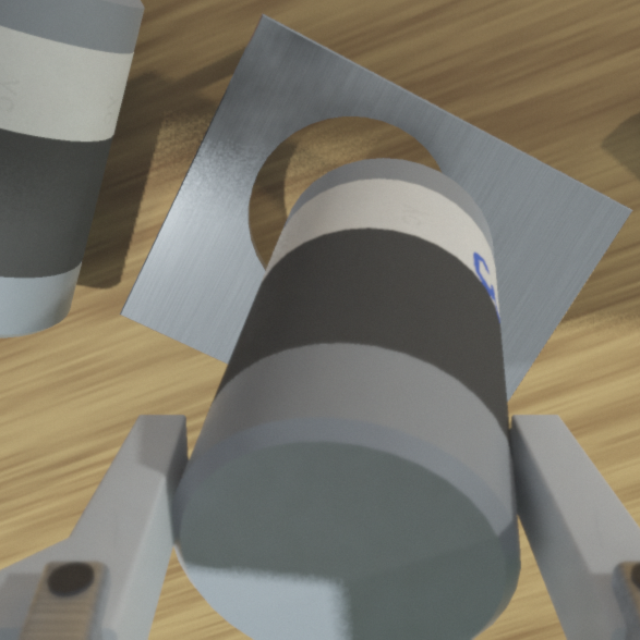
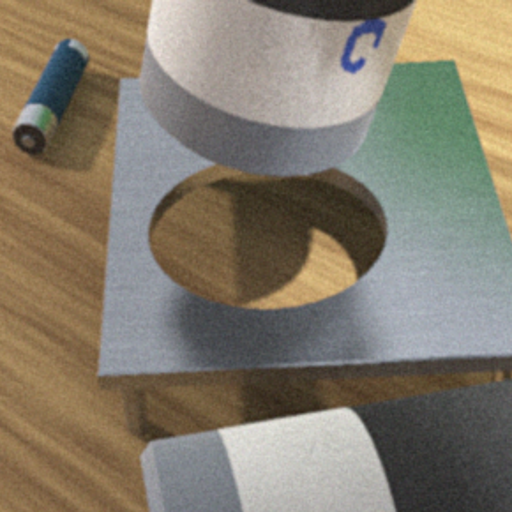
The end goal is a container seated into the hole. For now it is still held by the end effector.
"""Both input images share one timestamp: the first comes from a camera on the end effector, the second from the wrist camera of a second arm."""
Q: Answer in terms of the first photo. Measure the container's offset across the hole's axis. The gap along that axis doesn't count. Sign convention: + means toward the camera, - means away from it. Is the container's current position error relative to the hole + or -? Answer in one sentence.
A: The error is -.

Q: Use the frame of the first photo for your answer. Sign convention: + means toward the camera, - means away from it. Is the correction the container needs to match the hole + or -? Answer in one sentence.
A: The correction is +.

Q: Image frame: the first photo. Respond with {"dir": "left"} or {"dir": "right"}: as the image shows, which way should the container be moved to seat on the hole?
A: {"dir": "left"}

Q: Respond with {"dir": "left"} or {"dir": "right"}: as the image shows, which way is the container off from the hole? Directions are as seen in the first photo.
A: {"dir": "right"}

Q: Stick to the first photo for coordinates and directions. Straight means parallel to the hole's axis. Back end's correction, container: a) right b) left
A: a

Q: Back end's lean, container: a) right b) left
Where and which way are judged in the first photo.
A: b

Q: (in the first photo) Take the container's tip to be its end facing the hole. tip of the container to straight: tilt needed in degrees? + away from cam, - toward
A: +9.9°

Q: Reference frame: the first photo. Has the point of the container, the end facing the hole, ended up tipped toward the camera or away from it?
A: Toward the camera

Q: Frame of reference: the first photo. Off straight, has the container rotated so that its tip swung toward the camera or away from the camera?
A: Toward the camera
